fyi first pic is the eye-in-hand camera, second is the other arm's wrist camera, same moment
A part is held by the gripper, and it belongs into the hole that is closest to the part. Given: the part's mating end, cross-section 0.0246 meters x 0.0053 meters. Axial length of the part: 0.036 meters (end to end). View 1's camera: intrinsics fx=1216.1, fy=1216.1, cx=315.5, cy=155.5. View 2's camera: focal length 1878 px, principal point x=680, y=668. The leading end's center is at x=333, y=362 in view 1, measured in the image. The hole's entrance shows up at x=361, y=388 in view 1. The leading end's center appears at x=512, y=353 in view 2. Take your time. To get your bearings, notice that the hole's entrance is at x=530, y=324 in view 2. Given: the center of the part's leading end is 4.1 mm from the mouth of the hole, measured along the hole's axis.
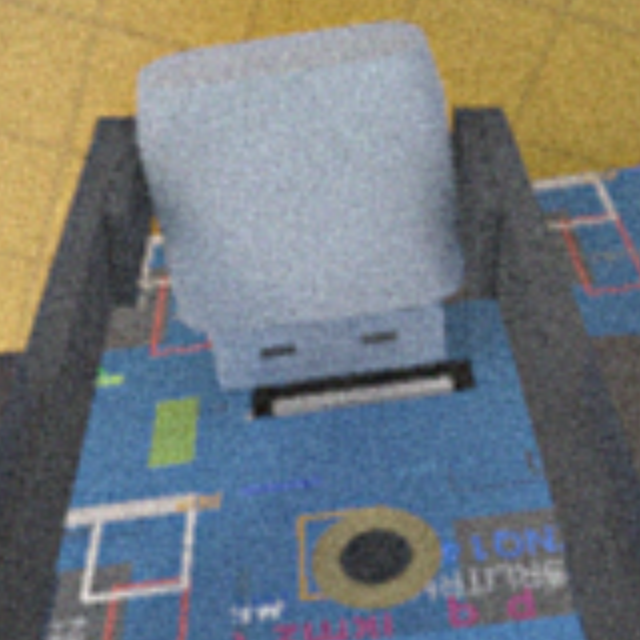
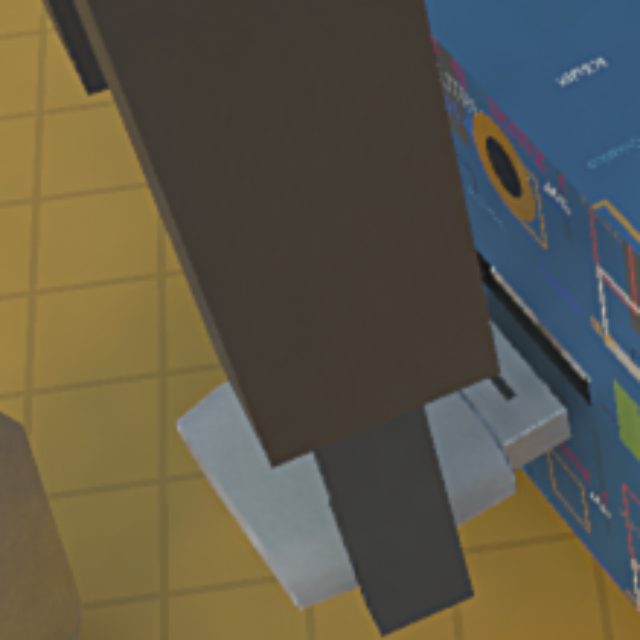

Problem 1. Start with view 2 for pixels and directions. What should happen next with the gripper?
Swing the part's back end 2 deg nearer to the camera, pivoting on its leading end. Shift the part 1.9 mm toward the top of the picture and 1.5 mm further from the camera. Then slide it straight in.
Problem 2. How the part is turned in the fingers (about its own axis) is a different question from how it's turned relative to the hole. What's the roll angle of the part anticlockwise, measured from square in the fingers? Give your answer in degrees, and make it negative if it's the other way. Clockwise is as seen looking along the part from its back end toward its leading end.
0
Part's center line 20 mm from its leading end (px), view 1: x=305, y=200
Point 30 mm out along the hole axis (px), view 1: x=320, y=150
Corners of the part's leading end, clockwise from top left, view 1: x=223, y=363, x=443, y=333, x=448, y=361, x=221, y=391
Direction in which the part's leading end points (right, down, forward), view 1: [0.15, 0.89, 0.42]
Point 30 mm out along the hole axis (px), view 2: x=302, y=448
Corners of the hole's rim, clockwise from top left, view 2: x=471, y=242, x=587, y=375, x=591, y=407, x=477, y=276
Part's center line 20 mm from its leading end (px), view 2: x=361, y=441
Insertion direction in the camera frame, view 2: [0.82, -0.51, 0.26]
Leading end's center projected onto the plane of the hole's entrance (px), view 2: x=542, y=337
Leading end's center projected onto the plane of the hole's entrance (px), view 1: x=339, y=391
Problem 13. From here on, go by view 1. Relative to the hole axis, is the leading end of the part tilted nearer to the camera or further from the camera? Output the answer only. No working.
Nearer
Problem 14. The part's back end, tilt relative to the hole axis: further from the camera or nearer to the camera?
Further
